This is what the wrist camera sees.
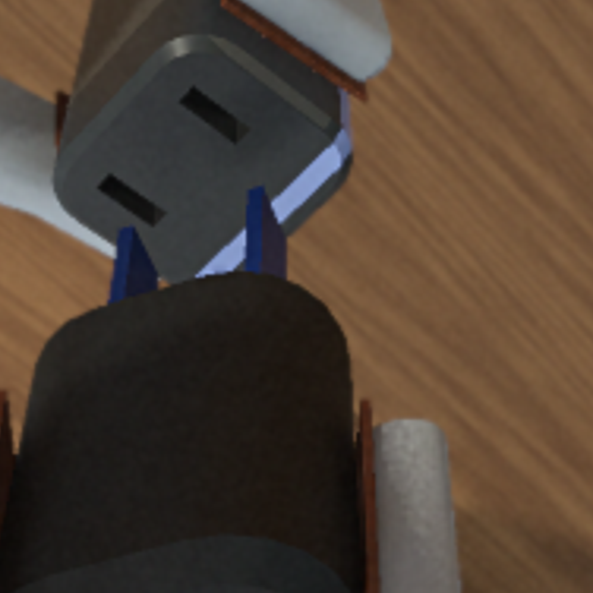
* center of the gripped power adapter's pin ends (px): (203, 231)
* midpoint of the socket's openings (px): (172, 158)
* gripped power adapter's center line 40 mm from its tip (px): (179, 540)
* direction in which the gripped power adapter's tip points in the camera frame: [0.00, -0.58, 0.81]
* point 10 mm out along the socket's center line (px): (166, 216)
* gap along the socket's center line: 8 mm
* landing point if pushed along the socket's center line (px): (206, 184)
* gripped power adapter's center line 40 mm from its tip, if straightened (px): (179, 540)

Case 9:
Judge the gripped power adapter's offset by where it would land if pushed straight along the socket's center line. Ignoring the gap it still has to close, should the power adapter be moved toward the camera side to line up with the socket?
Yes

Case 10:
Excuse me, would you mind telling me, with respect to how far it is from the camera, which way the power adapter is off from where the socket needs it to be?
Too far from the camera

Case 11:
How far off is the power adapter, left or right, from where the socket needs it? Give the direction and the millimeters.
4 mm right

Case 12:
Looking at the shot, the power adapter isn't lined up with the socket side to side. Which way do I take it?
Left

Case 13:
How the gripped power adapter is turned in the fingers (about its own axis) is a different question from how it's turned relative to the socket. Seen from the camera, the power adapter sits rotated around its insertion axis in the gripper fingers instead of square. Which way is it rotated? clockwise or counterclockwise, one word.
counterclockwise

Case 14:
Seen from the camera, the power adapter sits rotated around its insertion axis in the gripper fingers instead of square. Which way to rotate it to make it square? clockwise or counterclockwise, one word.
clockwise

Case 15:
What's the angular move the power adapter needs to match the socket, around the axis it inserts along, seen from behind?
29.0 degrees counterclockwise

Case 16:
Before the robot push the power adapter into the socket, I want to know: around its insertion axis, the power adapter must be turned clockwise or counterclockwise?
Counterclockwise

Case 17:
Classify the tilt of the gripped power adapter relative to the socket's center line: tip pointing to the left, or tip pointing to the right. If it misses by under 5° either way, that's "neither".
neither

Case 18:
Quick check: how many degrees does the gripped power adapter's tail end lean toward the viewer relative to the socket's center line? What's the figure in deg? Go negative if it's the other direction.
0.0

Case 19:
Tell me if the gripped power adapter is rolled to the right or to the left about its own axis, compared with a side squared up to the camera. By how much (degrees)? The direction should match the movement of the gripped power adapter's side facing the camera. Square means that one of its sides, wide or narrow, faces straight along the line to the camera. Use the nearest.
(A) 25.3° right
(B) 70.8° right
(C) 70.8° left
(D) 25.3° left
D
